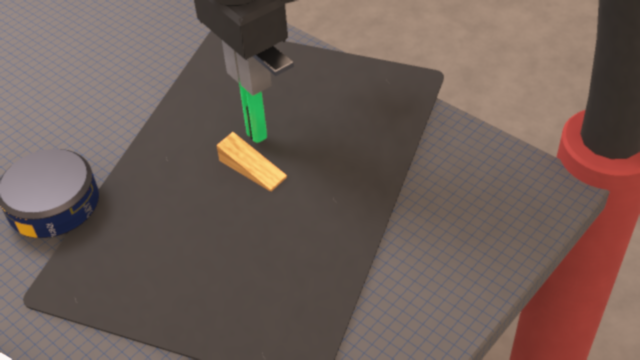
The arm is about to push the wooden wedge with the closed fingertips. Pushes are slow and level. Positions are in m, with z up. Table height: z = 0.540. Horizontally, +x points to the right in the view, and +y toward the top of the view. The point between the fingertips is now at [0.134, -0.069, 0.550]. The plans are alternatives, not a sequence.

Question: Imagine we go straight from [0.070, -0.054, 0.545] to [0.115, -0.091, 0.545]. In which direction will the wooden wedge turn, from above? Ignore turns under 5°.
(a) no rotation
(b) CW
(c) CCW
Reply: a

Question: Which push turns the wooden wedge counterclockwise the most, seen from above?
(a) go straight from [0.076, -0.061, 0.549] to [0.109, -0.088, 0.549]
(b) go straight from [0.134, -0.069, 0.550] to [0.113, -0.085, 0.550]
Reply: (b)

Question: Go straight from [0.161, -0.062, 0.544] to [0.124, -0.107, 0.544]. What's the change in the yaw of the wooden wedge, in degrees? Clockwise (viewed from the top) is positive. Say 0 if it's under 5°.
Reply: 26
